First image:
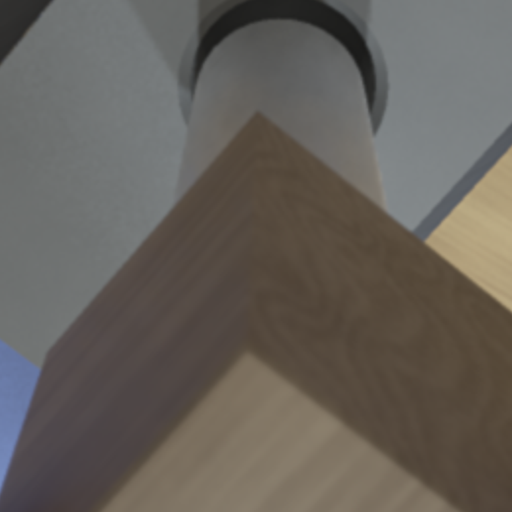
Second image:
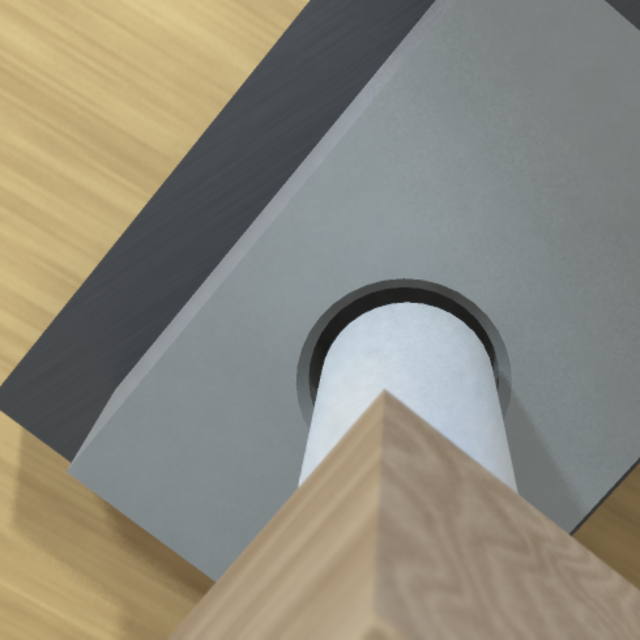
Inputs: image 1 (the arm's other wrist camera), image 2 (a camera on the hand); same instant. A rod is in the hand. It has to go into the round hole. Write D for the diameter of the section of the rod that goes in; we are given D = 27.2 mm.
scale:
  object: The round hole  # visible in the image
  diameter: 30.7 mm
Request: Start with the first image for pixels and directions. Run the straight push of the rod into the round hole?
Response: Yes. It's lined up and straight, so slide it straight in.
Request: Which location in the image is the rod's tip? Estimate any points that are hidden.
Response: (279, 97)
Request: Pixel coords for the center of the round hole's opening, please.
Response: (282, 87)
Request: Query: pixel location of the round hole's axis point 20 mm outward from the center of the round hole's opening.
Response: (281, 126)
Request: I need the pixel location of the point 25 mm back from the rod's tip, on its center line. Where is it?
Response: (279, 152)
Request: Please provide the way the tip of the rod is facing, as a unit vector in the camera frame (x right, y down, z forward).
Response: [0.00, -0.22, 0.98]
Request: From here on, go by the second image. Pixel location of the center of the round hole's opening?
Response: (404, 383)
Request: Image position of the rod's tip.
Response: (407, 382)
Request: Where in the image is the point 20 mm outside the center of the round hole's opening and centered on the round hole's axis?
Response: (405, 426)
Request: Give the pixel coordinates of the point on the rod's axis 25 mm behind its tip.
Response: (407, 437)
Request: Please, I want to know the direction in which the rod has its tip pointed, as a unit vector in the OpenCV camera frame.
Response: [0.00, -0.22, 0.98]
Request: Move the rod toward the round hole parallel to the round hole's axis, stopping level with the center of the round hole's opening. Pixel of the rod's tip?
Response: (407, 377)
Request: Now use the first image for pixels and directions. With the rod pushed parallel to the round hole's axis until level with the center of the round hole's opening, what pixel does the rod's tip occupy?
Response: (279, 92)
